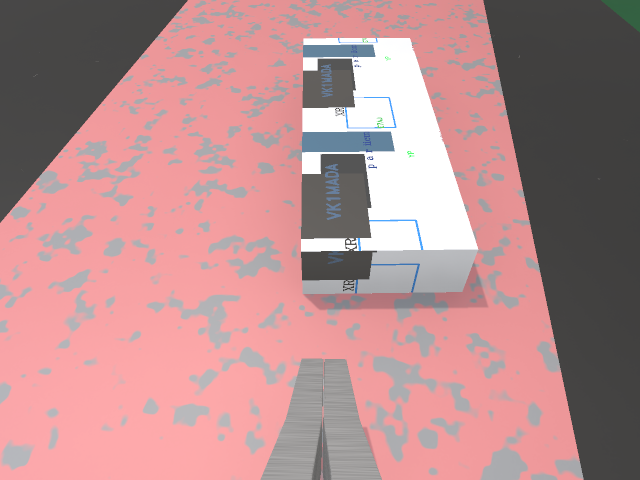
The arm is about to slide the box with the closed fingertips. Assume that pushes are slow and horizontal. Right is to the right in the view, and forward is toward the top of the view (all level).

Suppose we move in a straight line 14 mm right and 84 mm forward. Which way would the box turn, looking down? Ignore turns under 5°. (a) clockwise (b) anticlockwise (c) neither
c

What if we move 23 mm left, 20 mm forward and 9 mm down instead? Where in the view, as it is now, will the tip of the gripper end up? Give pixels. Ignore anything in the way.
(253, 335)
